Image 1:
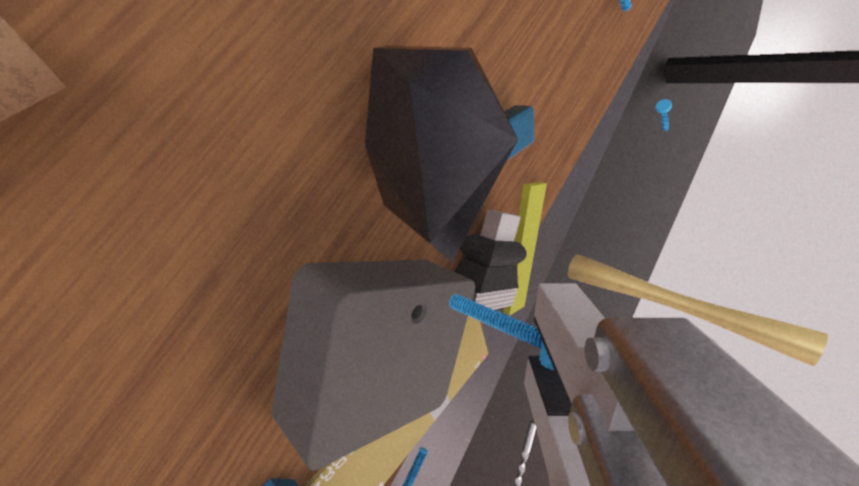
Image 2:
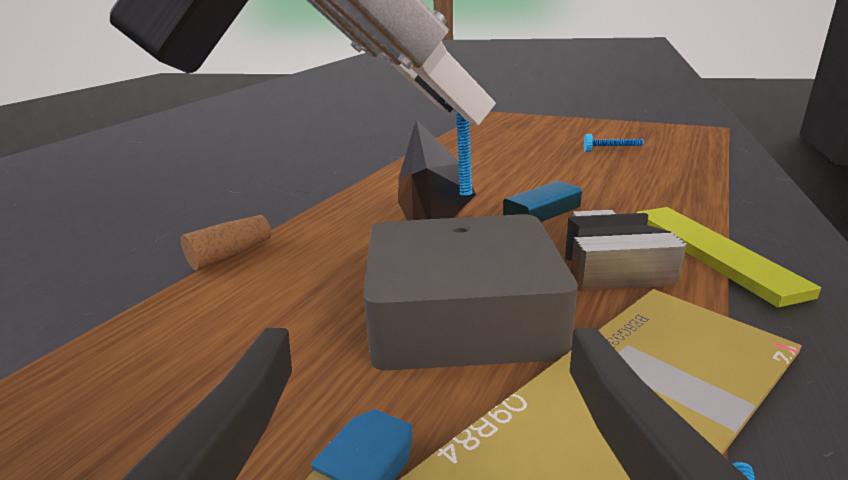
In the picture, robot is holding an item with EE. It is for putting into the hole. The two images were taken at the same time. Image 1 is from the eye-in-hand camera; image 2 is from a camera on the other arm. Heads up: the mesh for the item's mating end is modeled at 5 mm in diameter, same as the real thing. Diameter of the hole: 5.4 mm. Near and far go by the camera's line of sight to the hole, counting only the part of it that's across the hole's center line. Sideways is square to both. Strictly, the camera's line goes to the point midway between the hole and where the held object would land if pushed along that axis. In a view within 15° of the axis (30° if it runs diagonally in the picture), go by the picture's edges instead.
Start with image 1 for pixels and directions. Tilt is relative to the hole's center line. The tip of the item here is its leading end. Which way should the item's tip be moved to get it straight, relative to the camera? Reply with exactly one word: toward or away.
toward
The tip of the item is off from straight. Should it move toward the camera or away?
toward
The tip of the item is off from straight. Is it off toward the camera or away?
away
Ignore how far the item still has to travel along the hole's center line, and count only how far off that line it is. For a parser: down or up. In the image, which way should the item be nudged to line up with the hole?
down
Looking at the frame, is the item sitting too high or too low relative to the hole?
Too high
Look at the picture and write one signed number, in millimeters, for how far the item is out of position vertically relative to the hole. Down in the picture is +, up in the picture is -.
-9.2 mm
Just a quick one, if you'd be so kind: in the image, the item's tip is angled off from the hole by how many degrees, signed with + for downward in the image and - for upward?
+2.9°
